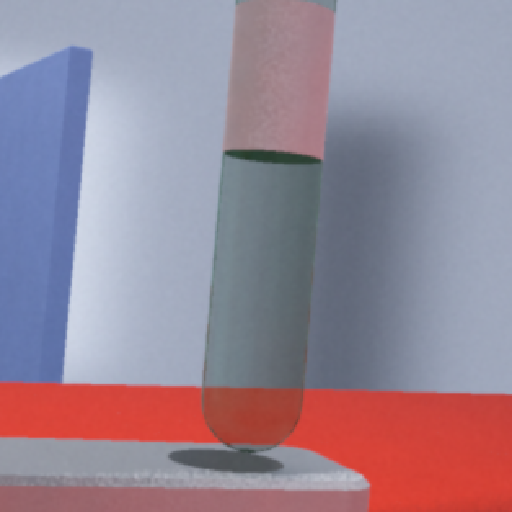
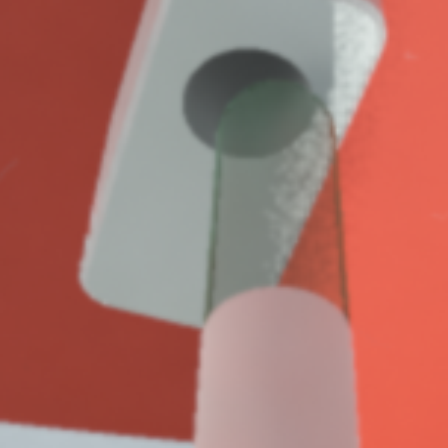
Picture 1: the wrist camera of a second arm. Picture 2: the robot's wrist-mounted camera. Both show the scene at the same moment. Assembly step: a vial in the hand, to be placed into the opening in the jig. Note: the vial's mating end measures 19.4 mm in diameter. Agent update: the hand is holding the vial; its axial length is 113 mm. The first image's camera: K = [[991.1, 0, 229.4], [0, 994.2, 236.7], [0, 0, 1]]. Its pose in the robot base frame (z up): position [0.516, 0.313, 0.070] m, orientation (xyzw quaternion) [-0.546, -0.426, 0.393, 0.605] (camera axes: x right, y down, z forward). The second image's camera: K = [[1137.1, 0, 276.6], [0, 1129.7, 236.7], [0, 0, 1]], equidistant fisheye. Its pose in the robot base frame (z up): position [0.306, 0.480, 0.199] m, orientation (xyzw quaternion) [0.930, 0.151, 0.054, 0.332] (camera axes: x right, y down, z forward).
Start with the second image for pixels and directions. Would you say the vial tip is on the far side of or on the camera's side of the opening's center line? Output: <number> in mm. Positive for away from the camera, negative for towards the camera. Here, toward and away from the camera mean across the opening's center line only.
-1.2
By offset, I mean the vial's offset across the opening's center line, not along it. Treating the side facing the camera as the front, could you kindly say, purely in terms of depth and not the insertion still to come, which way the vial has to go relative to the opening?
Toward the back
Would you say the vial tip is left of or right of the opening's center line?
right
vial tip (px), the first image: (247, 450)
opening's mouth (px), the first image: (225, 460)
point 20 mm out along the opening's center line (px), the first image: (234, 356)
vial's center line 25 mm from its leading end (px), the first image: (258, 319)
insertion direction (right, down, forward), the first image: [-0.09, 1.00, -0.04]
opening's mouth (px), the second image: (248, 105)
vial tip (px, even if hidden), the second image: (277, 108)
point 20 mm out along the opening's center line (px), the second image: (245, 173)
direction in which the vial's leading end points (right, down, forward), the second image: [0.00, -0.63, 0.77]
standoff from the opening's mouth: 2.7 mm
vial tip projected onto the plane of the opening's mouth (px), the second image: (277, 99)
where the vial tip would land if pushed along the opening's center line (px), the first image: (246, 465)
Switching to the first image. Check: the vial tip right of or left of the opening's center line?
right
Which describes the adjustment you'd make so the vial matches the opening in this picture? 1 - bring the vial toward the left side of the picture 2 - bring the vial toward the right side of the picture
1
